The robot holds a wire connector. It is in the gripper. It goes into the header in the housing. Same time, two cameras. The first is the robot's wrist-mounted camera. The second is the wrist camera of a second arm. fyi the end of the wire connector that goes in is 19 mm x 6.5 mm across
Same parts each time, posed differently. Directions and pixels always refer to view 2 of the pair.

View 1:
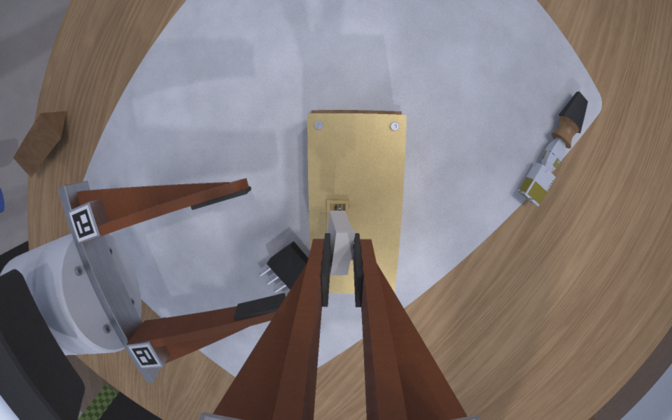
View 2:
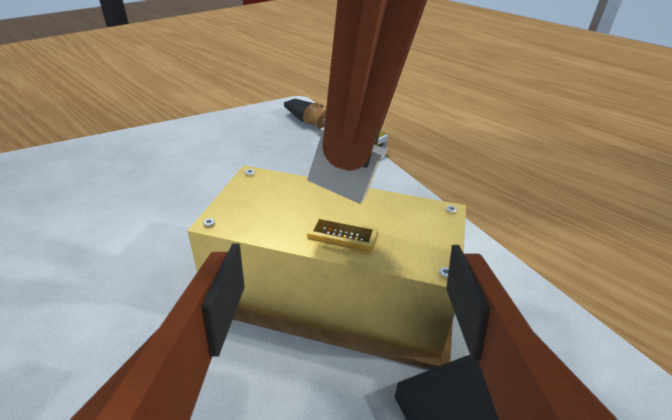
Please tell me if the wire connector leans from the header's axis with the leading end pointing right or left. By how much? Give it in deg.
left, 15 degrees

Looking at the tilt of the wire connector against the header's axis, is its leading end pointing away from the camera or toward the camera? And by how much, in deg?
toward, 10 degrees

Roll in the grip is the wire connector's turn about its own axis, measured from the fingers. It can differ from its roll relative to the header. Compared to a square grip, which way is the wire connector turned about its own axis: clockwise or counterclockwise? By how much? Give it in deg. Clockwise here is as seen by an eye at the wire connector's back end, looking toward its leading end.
clockwise, 7 degrees

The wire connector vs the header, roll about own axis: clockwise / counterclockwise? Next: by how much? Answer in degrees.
clockwise, 6 degrees

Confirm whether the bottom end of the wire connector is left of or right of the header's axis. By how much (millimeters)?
left, 3.0 mm

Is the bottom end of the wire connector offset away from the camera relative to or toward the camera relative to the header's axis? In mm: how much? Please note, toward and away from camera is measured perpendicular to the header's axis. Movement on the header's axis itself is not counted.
away, 0.5 mm

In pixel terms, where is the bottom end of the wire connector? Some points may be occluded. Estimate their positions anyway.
(336, 189)

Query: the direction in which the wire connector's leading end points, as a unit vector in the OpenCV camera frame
[-0.30, 0.84, 0.45]

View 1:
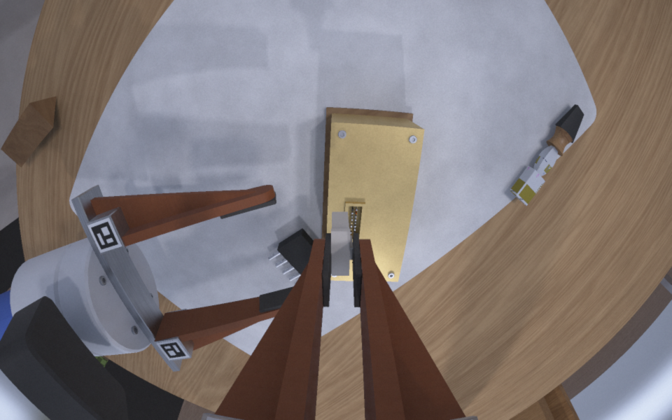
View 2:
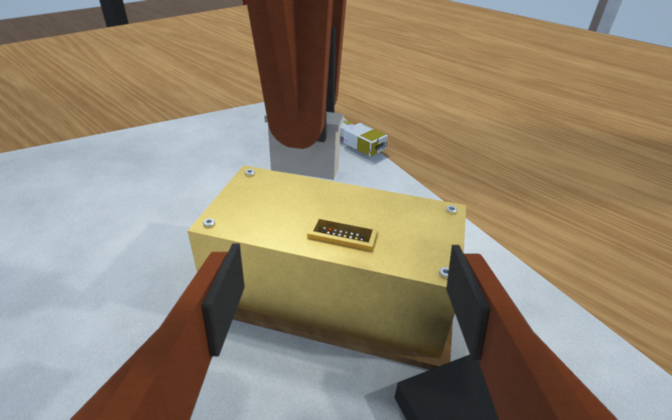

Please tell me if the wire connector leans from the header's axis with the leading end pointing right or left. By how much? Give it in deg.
0 degrees

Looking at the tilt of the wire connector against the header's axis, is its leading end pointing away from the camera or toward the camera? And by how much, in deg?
0 degrees

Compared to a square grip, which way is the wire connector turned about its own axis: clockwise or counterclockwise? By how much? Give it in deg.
0 degrees

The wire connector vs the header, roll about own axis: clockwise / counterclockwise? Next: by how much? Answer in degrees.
counterclockwise, 3 degrees

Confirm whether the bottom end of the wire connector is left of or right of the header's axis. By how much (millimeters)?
left, 12.7 mm

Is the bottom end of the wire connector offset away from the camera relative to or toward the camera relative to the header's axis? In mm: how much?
toward, 5.4 mm

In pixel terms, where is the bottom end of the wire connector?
(305, 170)

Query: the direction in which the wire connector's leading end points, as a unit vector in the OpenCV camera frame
[-0.04, 0.79, 0.61]

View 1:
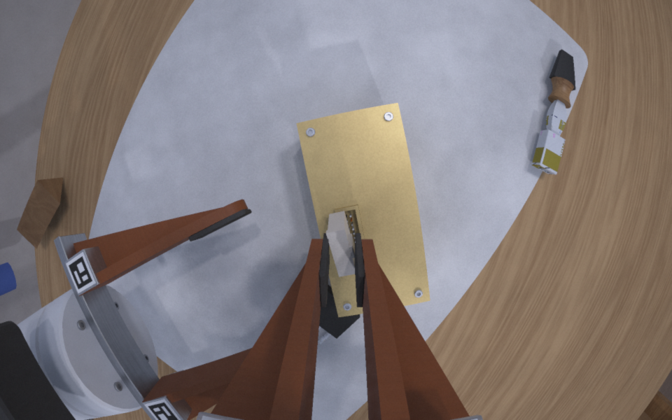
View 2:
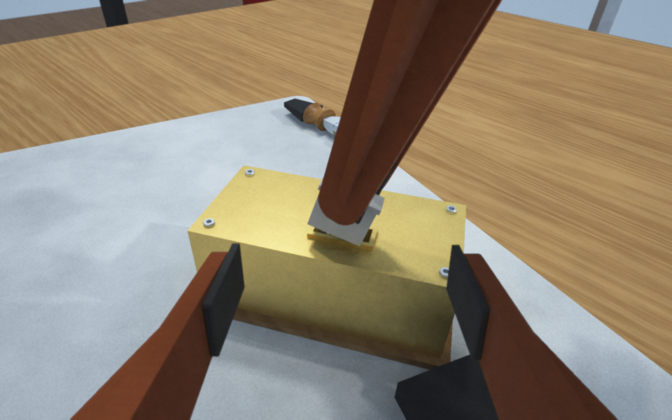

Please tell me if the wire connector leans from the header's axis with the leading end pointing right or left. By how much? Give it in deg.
left, 16 degrees

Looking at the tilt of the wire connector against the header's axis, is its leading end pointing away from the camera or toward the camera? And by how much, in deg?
away, 4 degrees

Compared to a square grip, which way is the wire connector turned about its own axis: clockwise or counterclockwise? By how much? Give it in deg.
counterclockwise, 13 degrees

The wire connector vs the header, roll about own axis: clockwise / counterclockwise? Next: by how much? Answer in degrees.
counterclockwise, 1 degree

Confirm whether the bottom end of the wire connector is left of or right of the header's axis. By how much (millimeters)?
left, 2.6 mm

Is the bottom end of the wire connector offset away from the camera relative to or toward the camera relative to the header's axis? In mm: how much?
toward, 3.2 mm

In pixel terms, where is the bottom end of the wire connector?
(335, 229)

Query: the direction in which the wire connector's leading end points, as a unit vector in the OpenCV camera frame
[-0.30, 0.70, 0.65]

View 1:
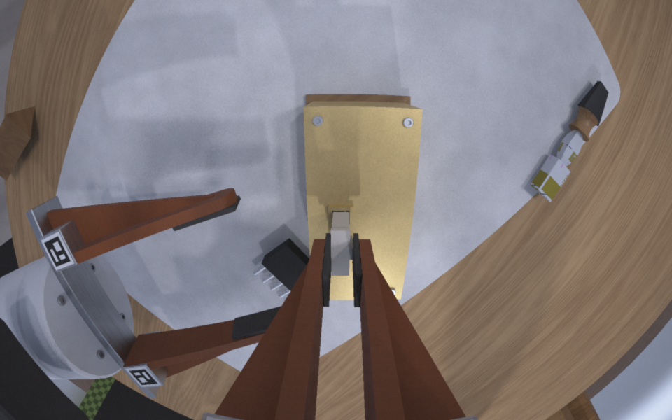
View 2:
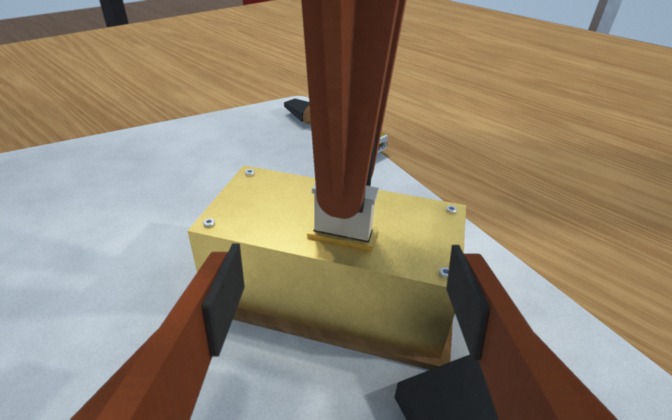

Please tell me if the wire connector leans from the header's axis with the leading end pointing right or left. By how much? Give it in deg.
0 degrees

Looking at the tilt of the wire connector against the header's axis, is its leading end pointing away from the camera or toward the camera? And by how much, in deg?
0 degrees

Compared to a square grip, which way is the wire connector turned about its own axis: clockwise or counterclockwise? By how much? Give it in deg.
0 degrees

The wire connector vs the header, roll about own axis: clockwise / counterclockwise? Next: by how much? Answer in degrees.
0 degrees

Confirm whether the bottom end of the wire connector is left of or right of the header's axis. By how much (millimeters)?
0.0 mm

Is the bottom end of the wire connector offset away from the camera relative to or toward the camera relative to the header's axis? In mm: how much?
0.0 mm

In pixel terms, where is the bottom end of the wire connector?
(343, 230)

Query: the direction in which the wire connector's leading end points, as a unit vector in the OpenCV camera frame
[-0.04, 0.79, 0.61]
